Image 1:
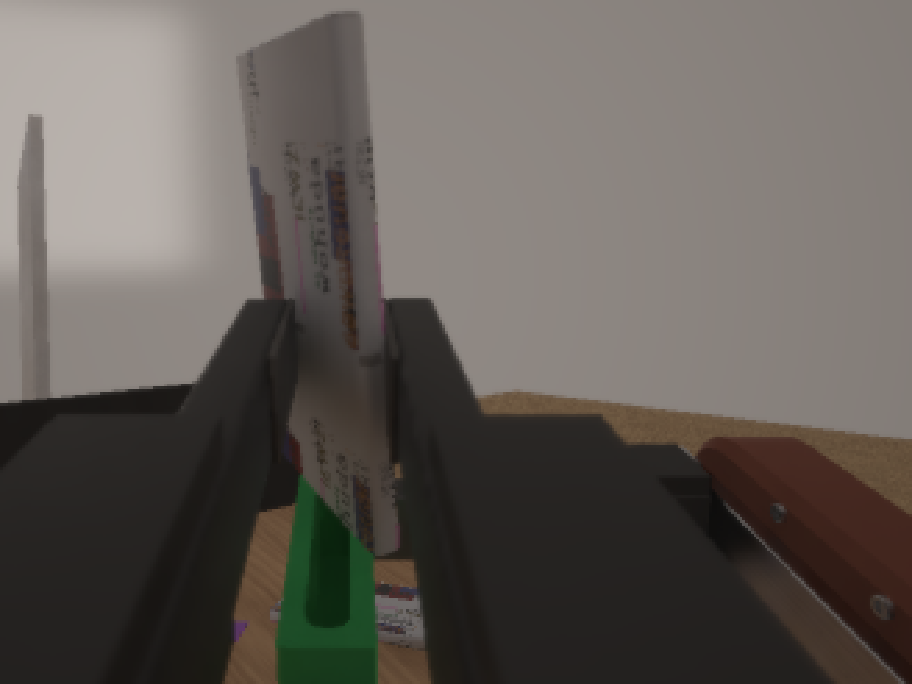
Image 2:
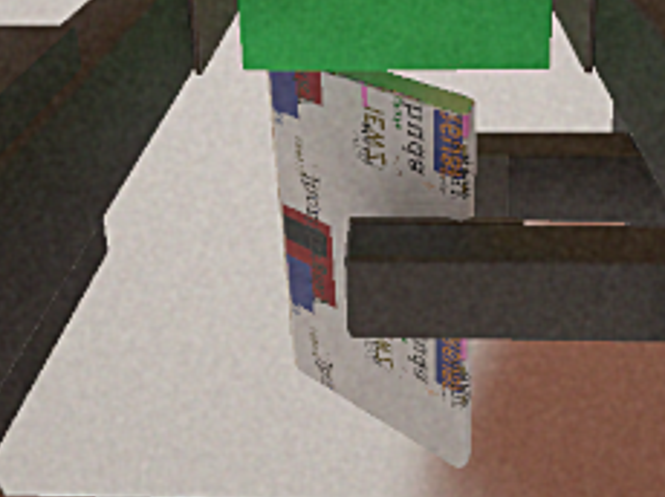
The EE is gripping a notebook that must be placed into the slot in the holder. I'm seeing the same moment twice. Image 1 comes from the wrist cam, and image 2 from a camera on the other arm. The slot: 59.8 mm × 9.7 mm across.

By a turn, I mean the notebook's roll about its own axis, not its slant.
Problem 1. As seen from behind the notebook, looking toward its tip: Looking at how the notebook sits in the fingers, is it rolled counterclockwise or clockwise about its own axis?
Counterclockwise
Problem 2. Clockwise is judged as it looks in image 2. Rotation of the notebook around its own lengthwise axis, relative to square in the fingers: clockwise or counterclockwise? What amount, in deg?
Clockwise, 28°
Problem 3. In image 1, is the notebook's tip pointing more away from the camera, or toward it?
Away
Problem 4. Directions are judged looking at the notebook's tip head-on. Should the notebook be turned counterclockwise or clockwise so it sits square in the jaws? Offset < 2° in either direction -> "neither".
Counterclockwise
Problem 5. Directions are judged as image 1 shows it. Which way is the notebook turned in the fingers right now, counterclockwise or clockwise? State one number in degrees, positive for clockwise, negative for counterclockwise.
-28
